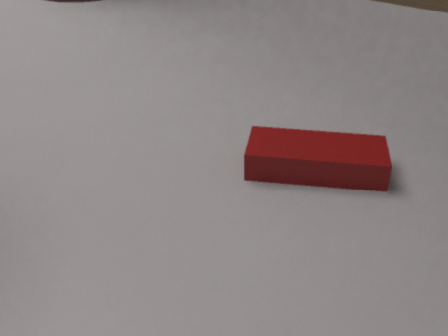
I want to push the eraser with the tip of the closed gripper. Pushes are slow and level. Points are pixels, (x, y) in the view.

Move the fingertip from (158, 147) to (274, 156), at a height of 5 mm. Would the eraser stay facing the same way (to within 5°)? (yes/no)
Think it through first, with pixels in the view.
In the view, it goes mostly right.
The center of mass is at (316, 157).
The push's line passes through the center of mass.
Pushing right, through the center of mass, slides it with almost no turn.
Answer: yes
